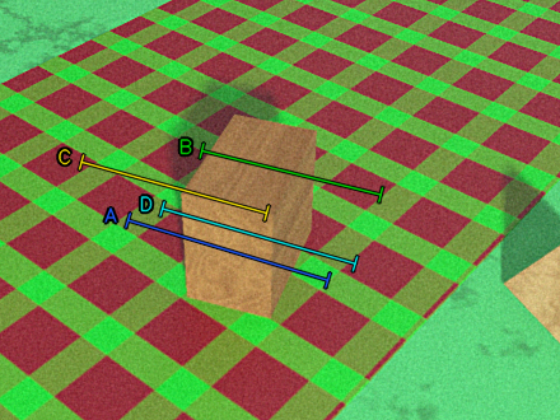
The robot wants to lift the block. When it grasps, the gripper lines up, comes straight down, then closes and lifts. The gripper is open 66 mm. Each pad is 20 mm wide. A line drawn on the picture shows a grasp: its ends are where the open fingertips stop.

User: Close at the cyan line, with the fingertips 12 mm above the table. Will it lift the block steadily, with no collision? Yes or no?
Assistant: Yes
